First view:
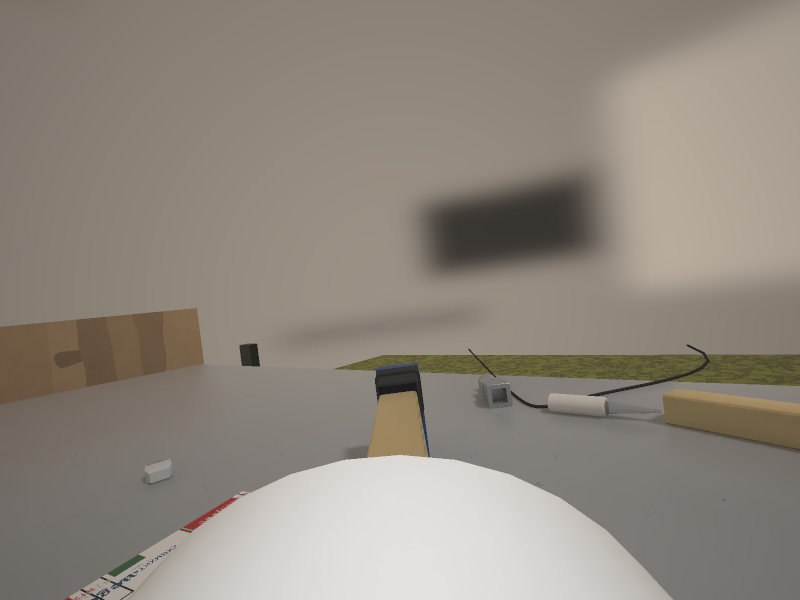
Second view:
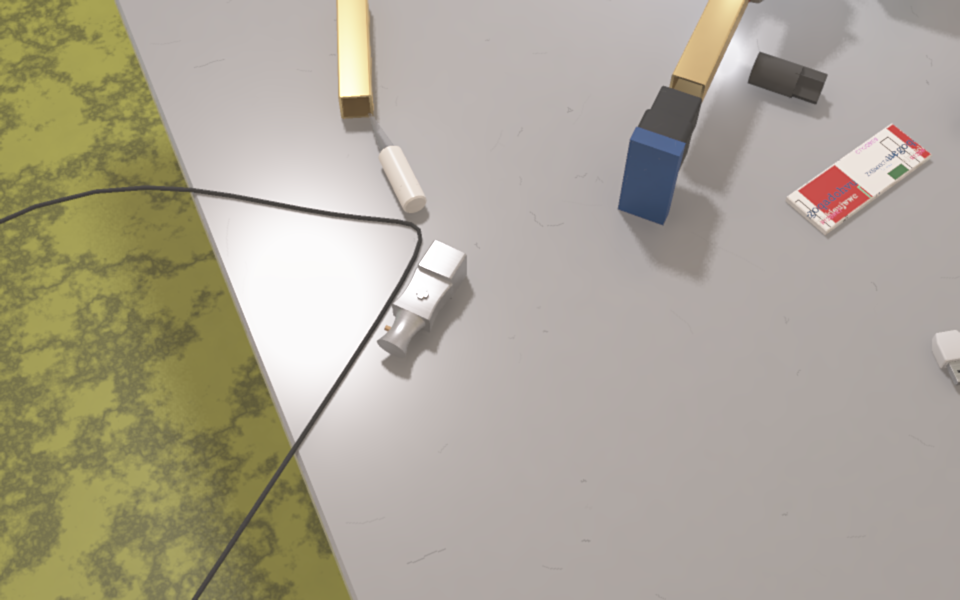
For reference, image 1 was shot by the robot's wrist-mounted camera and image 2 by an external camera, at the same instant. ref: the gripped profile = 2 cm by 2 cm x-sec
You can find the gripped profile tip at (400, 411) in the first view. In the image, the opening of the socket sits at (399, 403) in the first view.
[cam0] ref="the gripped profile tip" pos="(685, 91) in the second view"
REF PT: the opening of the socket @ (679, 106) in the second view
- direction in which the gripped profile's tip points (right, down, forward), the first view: [0.00, 0.00, 1.00]
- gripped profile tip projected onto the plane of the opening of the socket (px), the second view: (678, 107)
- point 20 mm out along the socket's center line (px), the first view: (399, 414)
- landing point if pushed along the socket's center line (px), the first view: (400, 404)
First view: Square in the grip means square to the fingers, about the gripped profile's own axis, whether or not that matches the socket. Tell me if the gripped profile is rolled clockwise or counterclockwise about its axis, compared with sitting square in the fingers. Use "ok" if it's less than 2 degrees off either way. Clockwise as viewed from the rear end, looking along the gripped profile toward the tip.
counterclockwise
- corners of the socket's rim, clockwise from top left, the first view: (378, 387), (416, 382), (420, 420), (382, 425)
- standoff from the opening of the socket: 12.9 mm
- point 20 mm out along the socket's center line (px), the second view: (690, 82)
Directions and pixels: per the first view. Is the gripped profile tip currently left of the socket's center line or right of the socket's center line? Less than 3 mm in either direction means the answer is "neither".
neither
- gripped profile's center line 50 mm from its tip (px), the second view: (713, 34)
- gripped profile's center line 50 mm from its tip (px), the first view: (400, 448)
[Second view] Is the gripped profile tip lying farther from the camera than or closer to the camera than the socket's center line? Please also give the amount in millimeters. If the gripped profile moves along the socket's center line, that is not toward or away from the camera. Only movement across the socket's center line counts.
farther, 0.7 mm
